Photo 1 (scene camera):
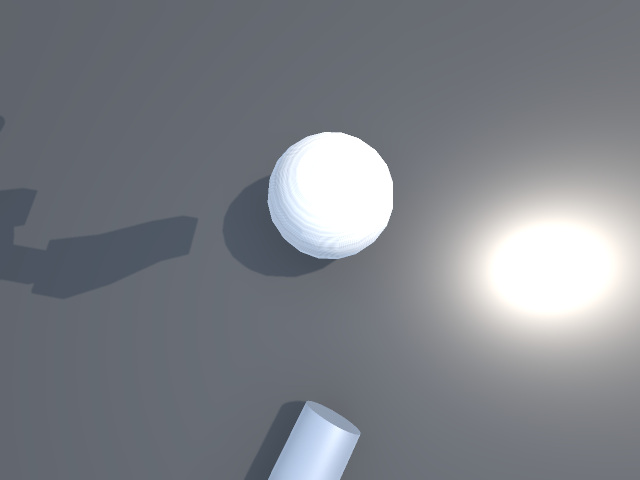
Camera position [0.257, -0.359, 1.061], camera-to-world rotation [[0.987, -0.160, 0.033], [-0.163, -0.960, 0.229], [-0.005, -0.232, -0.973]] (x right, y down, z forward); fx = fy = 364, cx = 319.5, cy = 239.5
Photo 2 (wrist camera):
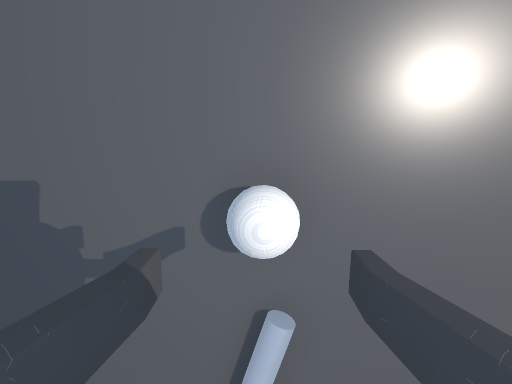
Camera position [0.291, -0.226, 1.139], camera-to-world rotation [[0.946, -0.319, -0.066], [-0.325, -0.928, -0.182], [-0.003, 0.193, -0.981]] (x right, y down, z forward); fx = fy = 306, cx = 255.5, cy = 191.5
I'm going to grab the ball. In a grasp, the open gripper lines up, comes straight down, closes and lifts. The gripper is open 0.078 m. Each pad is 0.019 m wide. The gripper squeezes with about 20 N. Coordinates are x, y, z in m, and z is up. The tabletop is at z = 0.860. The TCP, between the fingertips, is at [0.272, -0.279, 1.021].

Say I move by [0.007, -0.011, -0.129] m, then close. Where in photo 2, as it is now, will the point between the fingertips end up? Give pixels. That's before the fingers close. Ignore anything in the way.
[268, 211]

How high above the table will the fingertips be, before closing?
0.033 m

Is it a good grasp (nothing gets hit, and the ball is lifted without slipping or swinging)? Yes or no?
Yes
